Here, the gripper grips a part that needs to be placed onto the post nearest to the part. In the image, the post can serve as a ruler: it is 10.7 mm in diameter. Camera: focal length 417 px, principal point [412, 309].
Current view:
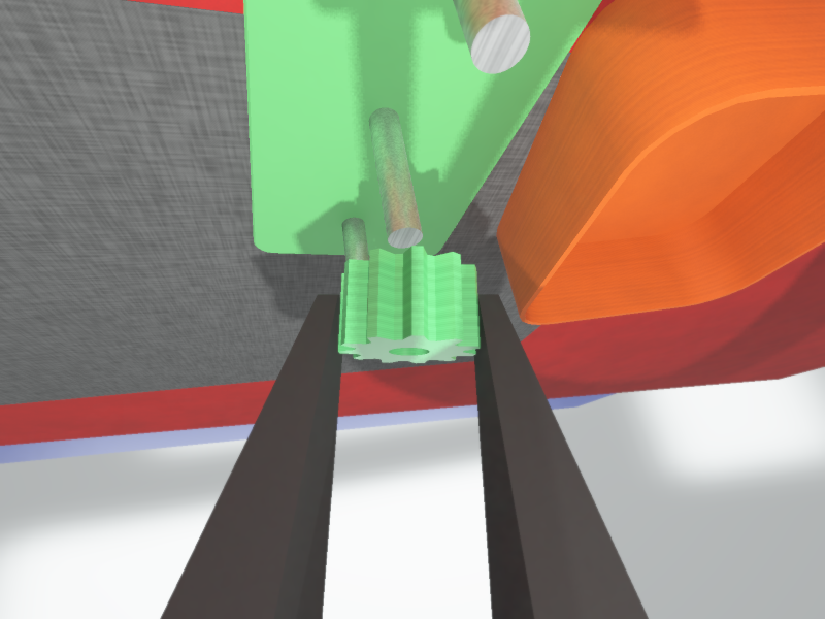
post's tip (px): [405, 238]
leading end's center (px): [409, 274]
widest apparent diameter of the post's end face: 35 px
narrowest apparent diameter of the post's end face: 20 px
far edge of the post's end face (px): [406, 247]
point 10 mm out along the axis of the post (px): [410, 266]
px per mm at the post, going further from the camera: 1.9
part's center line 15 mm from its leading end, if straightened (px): [417, 321]
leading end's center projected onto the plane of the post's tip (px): [403, 241]
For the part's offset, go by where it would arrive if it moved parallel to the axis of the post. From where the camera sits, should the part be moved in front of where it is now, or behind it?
in front
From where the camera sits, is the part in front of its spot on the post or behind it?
behind
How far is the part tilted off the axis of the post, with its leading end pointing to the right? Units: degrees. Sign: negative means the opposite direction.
10
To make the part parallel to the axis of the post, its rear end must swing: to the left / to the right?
right
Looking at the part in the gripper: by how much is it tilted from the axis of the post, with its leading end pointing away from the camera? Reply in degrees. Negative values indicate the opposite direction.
-7
